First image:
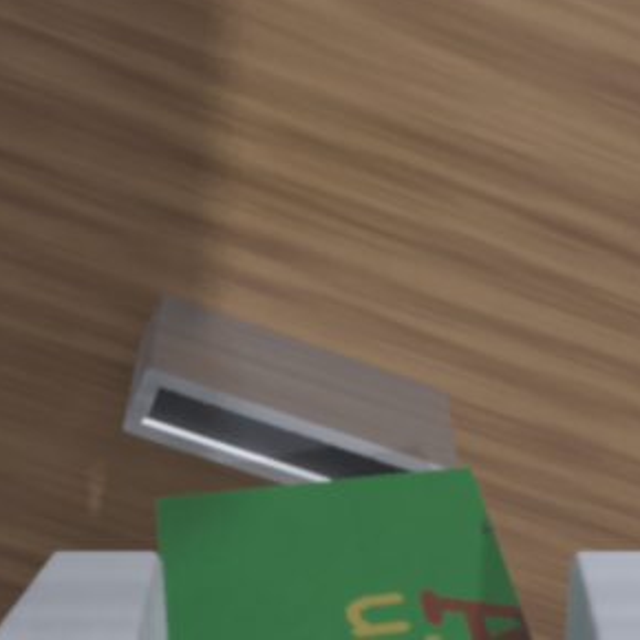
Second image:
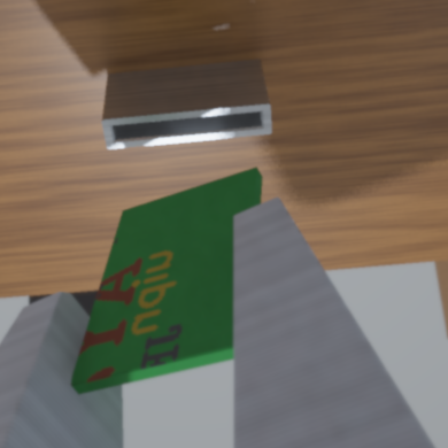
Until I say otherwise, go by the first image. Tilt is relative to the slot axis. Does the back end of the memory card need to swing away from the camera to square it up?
No
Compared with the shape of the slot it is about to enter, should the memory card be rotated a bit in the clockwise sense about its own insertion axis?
Yes
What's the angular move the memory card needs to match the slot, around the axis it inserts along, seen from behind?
23 degrees clockwise
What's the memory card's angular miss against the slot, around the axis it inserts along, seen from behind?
23 degrees counterclockwise
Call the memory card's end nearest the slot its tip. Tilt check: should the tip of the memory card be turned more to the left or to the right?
right
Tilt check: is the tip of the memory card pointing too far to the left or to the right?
left
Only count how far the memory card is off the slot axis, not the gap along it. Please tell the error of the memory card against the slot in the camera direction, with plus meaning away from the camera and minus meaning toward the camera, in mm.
-3.8 mm
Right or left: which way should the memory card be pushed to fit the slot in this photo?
It should be pushed to the left.
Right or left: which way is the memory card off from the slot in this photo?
It's off to the right.
